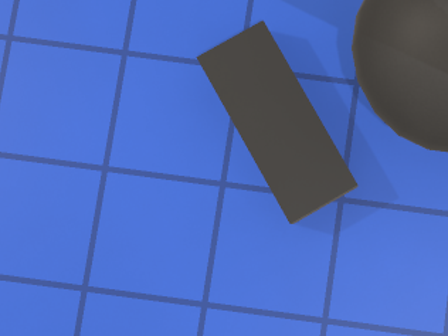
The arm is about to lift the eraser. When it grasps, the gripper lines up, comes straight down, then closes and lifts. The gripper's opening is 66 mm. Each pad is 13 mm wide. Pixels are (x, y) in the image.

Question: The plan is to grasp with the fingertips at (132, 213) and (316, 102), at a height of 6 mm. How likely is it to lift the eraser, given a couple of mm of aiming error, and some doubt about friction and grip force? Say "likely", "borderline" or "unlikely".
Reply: borderline
